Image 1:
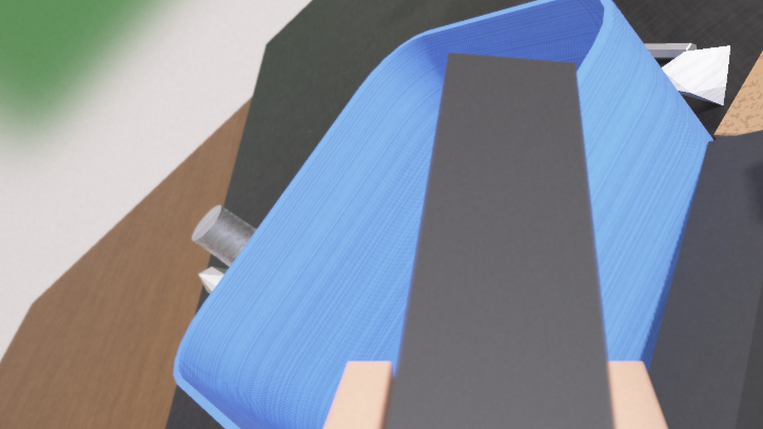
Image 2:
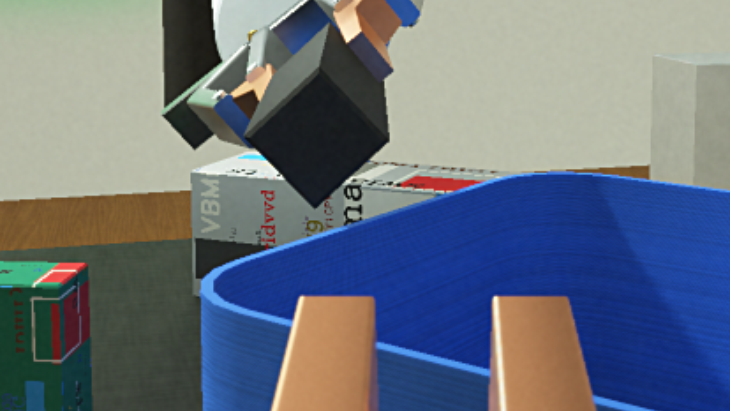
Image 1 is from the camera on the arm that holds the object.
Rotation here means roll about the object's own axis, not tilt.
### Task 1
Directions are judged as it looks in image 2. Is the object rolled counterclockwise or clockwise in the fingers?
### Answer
counterclockwise
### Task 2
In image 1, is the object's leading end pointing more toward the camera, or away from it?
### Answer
away
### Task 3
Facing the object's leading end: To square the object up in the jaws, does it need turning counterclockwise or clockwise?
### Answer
clockwise
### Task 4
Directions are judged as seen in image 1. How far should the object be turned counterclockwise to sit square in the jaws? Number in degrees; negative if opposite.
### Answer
4
